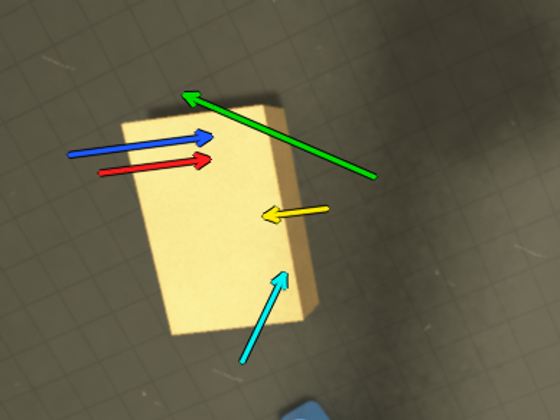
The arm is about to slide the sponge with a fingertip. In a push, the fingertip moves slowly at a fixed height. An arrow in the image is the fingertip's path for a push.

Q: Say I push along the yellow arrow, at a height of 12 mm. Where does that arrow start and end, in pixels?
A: From (326, 208) to (265, 216)

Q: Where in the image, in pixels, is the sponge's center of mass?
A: (228, 220)

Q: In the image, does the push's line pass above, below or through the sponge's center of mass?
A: Through it

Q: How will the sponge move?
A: It slides along with almost no turn.
